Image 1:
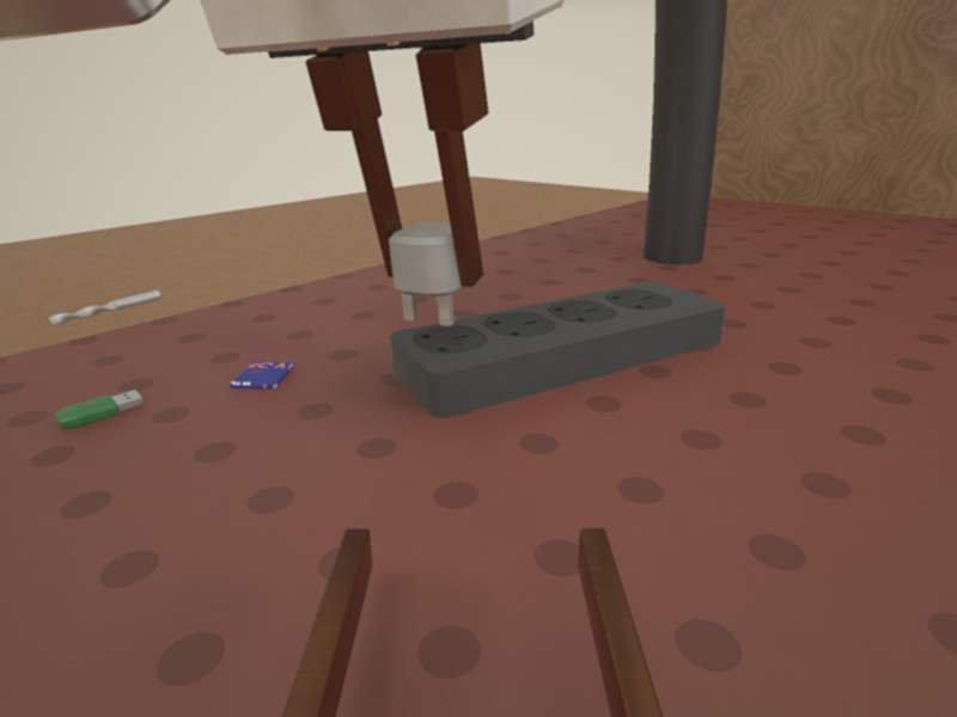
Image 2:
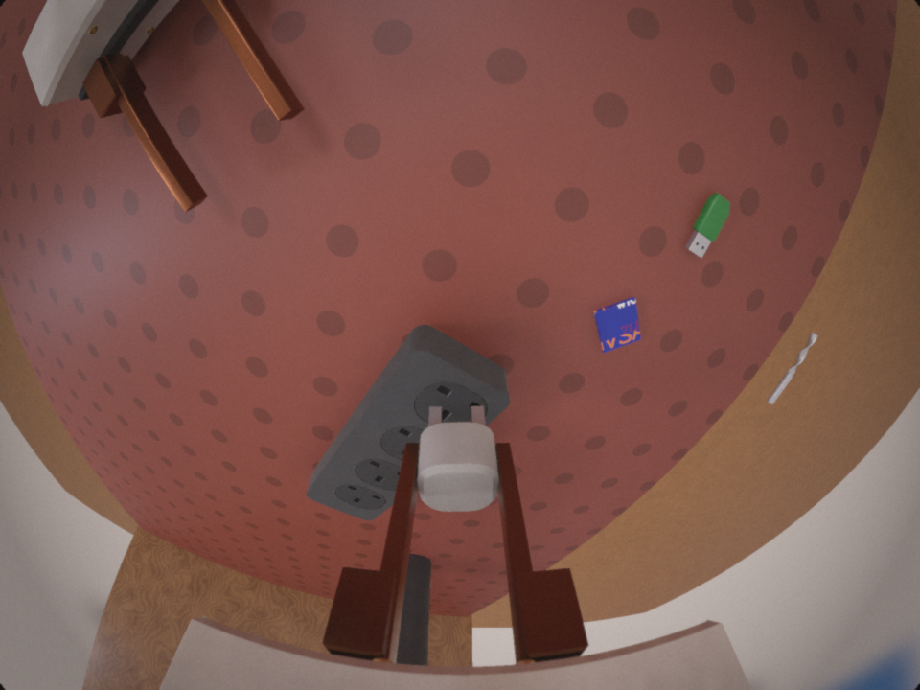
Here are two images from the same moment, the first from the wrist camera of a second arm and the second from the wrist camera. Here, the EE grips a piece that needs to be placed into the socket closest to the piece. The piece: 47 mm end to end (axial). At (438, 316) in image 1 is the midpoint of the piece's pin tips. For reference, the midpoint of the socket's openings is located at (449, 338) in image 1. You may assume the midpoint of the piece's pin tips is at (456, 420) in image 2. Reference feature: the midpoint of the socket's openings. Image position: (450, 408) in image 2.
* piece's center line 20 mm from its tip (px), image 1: (435, 280)
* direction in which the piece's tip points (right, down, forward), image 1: [0.05, 0.91, 0.40]
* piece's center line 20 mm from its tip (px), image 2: (457, 449)
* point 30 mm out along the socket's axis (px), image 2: (449, 449)
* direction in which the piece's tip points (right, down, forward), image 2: [-0.02, -0.56, 0.83]
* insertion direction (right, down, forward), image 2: [0.00, -0.58, 0.81]
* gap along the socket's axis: 14 mm
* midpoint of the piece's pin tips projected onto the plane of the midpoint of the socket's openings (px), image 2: (457, 403)
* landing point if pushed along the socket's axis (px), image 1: (439, 340)
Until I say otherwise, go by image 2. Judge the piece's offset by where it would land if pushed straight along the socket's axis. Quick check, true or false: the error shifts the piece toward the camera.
True
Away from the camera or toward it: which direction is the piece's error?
Toward the camera.
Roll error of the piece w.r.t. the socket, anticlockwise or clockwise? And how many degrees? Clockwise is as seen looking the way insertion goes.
35° anticlockwise
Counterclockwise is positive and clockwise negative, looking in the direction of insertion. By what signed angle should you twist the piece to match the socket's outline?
-35°
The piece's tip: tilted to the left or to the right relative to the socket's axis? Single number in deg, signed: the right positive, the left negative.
-1
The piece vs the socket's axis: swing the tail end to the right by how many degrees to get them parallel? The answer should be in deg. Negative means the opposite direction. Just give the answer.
-1
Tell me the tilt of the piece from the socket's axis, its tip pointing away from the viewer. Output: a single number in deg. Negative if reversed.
+1
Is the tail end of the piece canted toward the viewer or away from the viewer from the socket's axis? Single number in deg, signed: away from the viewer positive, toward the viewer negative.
-1
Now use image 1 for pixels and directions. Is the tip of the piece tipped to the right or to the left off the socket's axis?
right
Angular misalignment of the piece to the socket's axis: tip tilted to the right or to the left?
right
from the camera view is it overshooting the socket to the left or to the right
to the left
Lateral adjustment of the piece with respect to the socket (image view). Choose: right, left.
Right
